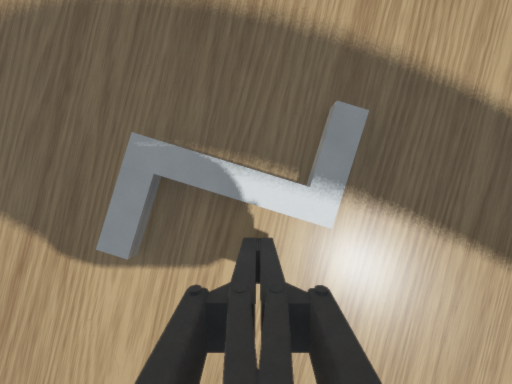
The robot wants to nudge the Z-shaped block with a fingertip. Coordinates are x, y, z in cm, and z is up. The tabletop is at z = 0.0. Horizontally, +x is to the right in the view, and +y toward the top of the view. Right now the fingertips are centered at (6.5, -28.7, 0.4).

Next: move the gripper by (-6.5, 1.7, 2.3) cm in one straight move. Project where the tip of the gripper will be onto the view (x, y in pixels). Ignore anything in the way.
(125, 229)

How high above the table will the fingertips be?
2.7 cm

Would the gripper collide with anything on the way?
No.

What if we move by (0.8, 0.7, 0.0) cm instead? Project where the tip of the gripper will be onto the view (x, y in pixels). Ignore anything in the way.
(272, 239)
